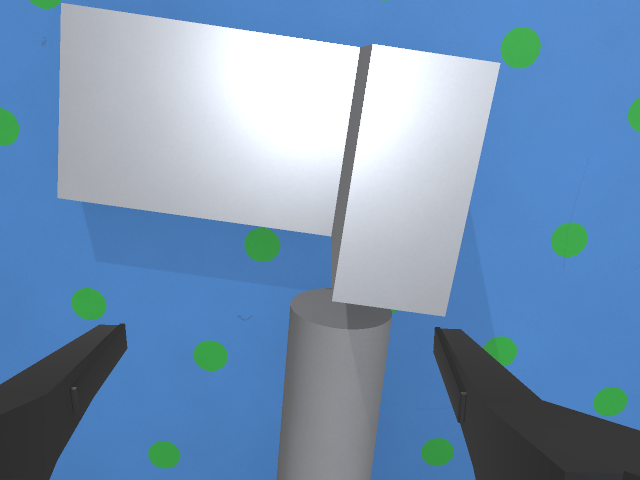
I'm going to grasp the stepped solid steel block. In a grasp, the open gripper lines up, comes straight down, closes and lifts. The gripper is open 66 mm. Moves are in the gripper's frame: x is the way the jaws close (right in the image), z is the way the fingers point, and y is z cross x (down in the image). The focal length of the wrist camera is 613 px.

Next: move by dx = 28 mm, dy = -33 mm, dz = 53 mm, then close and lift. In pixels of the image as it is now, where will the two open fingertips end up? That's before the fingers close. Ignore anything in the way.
(275, 148) and (510, 150)

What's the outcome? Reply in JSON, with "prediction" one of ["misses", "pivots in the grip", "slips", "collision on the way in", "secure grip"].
{"prediction": "secure grip"}

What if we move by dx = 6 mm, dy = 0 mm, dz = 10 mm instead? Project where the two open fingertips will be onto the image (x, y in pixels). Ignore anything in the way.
(168, 317) and (454, 320)

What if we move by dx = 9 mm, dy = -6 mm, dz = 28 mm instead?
(195, 267) and (453, 270)

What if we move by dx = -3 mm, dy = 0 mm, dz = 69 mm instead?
(185, 242) and (390, 244)

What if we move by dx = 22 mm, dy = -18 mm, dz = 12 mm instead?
(232, 240) and (526, 243)

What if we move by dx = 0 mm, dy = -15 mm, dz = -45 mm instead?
(14, 381) and (493, 387)

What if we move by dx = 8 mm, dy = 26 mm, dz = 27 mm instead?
(197, 381) and (443, 384)

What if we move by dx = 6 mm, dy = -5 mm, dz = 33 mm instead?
(187, 263) and (436, 266)

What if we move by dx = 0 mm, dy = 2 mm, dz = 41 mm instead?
(175, 278) and (411, 281)
